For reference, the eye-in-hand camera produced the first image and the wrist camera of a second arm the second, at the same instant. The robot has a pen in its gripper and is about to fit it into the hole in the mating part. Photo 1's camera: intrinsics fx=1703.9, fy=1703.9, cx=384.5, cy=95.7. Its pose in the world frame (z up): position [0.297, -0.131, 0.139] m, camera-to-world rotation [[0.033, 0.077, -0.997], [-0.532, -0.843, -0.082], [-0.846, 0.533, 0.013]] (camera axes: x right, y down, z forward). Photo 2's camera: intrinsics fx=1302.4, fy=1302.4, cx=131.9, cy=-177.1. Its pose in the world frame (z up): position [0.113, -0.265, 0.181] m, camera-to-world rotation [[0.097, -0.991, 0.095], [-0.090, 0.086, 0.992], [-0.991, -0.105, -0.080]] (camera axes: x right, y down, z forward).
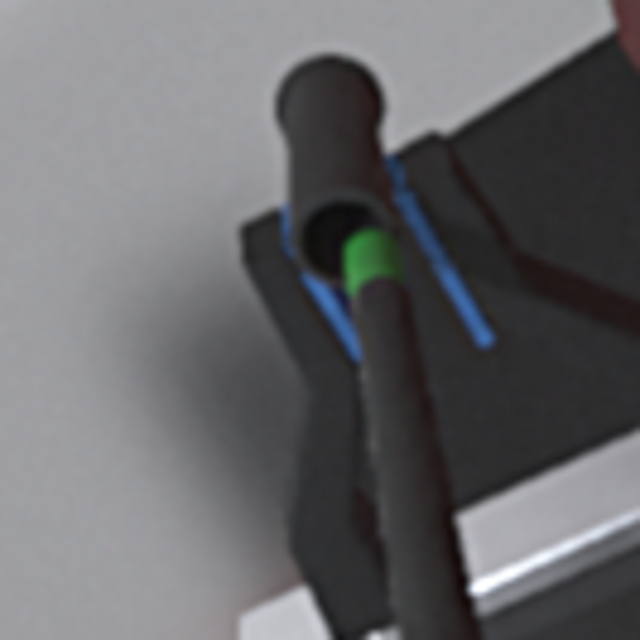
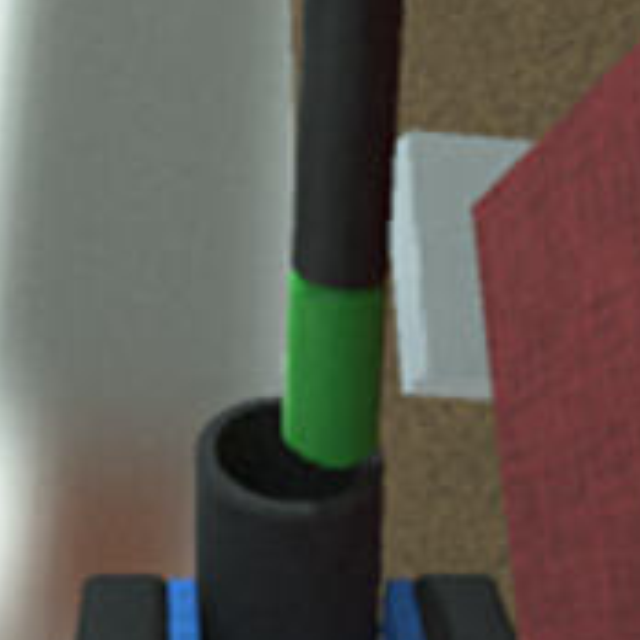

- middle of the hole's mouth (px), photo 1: x=344, y=240
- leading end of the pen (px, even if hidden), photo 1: x=372, y=254
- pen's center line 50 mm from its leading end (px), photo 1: x=407, y=451
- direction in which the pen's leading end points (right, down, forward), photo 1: [-0.08, -0.32, 0.95]
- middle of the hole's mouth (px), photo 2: x=289, y=450
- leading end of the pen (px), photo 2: x=330, y=445
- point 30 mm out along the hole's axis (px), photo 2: x=296, y=83
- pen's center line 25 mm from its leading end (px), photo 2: x=346, y=127
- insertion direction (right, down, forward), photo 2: [0.00, 0.98, 0.18]
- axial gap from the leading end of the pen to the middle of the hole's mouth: 2 mm
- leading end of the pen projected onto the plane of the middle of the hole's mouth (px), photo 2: x=329, y=472
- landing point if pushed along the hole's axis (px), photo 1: x=371, y=246
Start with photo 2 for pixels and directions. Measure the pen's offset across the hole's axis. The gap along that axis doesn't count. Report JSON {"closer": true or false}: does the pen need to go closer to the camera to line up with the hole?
{"closer": false}
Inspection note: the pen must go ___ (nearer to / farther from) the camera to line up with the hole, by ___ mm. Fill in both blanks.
Farther from, 2 mm
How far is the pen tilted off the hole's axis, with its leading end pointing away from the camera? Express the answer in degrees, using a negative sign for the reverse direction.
-2
